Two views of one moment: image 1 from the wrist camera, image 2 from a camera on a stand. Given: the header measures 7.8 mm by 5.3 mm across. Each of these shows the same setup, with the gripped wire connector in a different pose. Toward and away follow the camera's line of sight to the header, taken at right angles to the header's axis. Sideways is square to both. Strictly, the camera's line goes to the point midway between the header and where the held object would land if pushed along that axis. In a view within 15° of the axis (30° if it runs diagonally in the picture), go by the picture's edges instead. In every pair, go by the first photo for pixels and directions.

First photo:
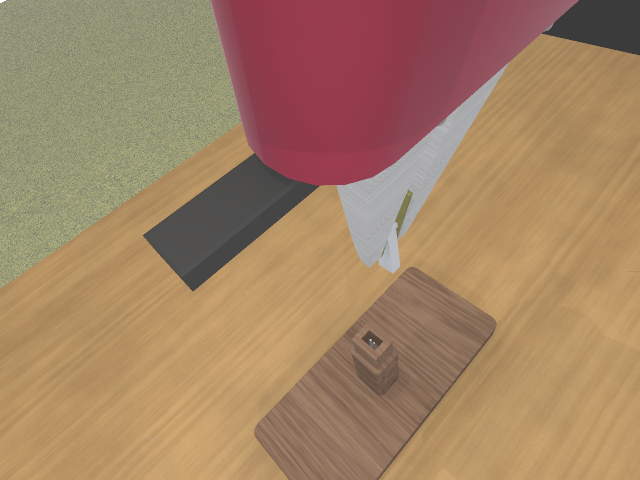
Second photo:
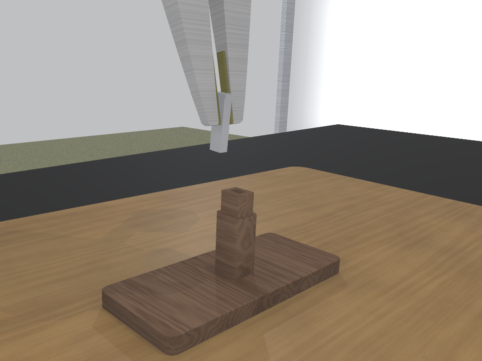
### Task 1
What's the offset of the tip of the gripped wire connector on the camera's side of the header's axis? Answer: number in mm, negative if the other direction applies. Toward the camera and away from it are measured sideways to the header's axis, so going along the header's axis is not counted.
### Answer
-20.5

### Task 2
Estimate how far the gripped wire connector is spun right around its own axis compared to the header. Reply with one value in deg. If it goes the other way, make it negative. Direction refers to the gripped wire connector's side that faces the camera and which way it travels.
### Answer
0

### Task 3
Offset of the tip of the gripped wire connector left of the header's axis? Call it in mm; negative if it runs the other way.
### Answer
-10.2

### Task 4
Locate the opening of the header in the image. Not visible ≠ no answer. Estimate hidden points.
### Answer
(372, 340)

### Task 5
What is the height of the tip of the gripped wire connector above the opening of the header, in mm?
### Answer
24.4

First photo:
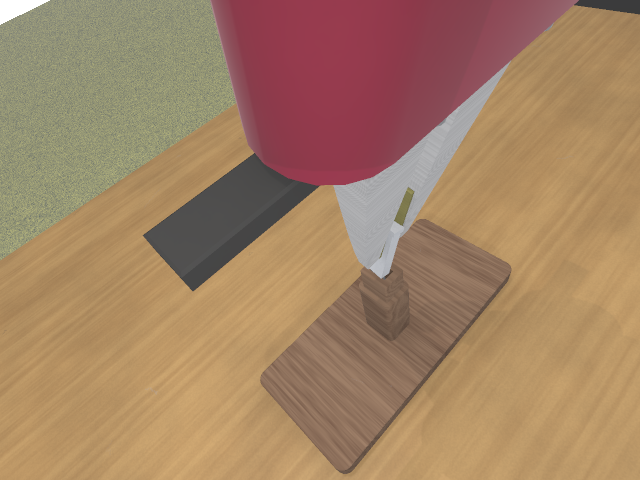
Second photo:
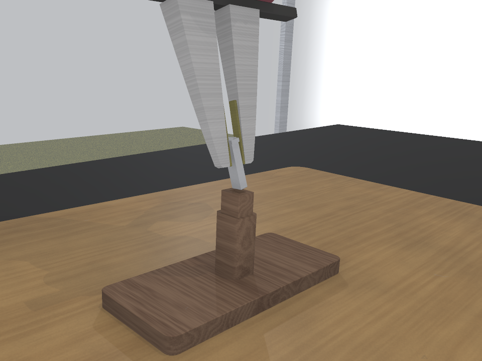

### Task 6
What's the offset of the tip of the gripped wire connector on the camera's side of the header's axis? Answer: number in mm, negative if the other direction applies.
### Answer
1.1

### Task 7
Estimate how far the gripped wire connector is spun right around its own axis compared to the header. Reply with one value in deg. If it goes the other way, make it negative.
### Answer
-4

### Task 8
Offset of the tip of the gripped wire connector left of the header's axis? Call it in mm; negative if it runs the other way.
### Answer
1.1

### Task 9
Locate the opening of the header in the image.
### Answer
(381, 270)

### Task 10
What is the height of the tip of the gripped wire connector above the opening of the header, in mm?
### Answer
1.6

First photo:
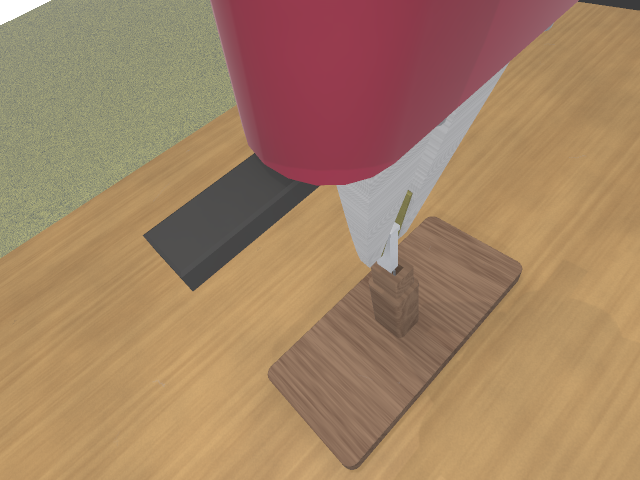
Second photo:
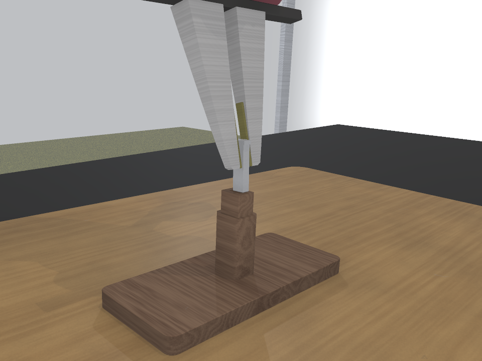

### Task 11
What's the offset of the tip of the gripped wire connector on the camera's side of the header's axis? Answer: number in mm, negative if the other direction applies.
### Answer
-0.7

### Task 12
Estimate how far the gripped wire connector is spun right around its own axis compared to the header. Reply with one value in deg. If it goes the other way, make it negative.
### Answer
1

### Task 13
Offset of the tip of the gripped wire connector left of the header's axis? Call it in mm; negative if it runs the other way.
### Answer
1.6

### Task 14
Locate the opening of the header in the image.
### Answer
(391, 266)

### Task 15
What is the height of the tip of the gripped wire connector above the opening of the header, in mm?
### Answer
0.3

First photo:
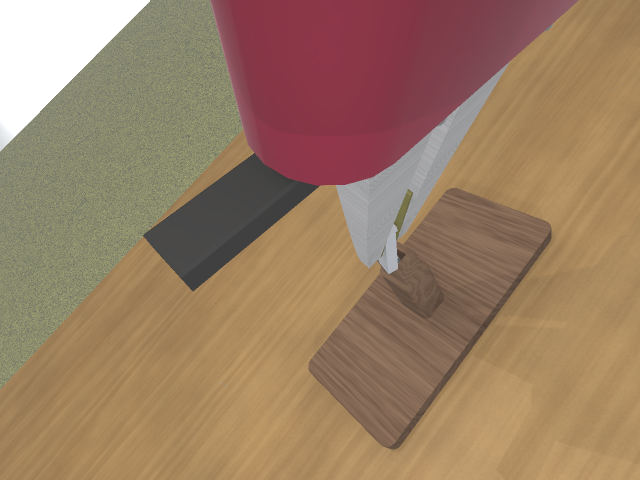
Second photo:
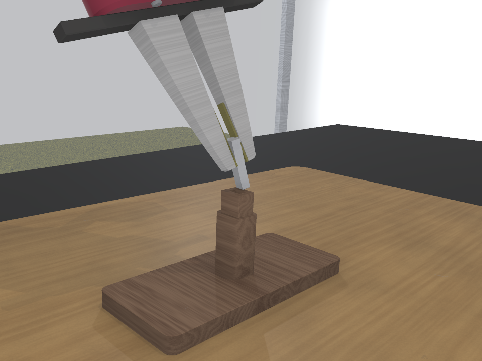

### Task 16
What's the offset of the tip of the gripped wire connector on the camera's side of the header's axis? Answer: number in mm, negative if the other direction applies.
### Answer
3.5

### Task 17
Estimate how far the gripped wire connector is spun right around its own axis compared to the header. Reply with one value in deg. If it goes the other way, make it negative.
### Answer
-16

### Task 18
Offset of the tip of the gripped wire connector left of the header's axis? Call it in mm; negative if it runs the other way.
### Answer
4.6

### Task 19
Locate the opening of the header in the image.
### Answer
(394, 254)

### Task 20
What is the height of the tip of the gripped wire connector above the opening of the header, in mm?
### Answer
0.9
